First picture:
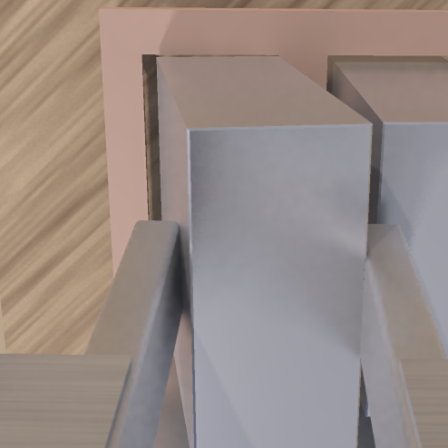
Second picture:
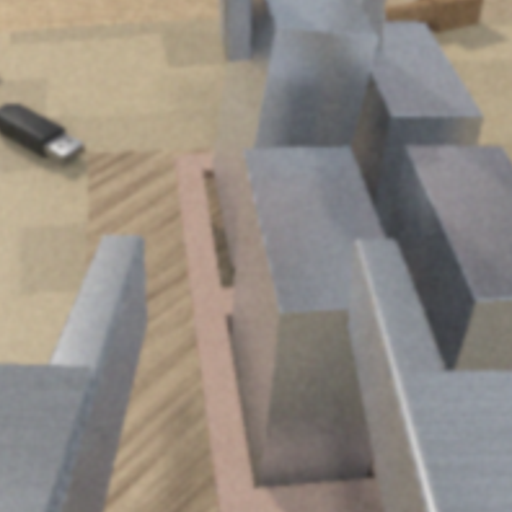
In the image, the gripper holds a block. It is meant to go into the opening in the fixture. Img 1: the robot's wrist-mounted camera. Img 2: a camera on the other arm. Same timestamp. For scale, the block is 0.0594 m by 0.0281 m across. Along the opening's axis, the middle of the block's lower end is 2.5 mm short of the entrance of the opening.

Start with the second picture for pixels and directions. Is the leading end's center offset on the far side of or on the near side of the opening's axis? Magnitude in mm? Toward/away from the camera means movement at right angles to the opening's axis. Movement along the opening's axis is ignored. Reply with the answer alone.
Far side, 2.0 mm

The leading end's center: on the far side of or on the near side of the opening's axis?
Far side

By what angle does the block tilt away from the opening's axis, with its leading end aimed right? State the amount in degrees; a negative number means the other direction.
-5

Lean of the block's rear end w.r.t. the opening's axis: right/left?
Right

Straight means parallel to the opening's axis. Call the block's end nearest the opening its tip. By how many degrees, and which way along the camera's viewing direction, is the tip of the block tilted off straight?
3° toward the camera

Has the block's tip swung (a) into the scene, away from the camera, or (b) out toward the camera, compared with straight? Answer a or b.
b

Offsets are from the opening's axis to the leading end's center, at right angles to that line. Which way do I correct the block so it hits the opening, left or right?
left

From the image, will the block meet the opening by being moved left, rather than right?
Yes

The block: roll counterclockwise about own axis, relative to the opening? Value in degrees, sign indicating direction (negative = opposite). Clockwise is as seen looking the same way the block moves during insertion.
0

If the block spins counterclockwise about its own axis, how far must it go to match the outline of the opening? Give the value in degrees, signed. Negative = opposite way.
0
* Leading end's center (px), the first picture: [219, 181]
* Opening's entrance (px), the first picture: [212, 185]
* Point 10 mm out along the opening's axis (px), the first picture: [212, 197]
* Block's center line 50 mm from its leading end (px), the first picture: [250, 248]
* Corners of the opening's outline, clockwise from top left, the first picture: [141, 54], [279, 55], [275, 301], [151, 303]
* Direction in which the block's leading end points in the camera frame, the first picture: [-0.18, -0.34, 0.92]
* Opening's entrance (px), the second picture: [257, 222]
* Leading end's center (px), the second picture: [262, 213]
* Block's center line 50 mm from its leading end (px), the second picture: [288, 81]
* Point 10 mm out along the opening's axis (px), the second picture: [259, 198]
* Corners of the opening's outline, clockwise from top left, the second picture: [202, 169], [288, 167], [321, 283], [221, 288]
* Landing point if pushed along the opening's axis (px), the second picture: [261, 219]
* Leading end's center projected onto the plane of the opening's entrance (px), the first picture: [218, 178]

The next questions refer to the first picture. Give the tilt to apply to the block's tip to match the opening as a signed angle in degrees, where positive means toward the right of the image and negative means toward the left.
+6°

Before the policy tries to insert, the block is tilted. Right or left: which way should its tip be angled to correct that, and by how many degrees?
Right, 6 degrees
